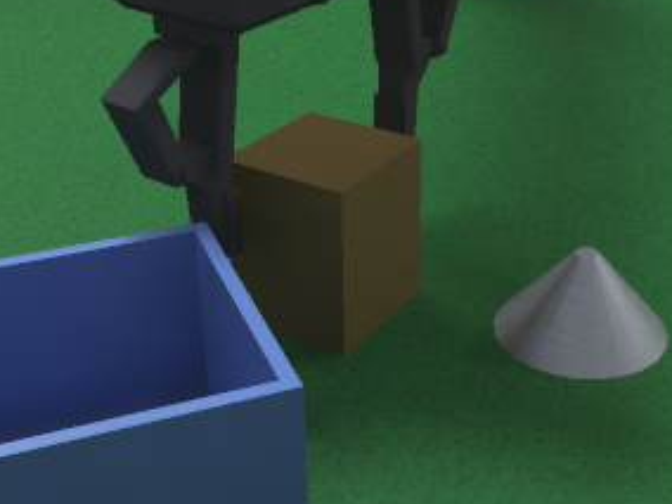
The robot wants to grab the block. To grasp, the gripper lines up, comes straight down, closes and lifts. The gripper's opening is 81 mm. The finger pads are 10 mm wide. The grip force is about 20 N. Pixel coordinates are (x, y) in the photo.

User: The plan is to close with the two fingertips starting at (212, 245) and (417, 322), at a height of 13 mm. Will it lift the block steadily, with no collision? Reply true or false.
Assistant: true
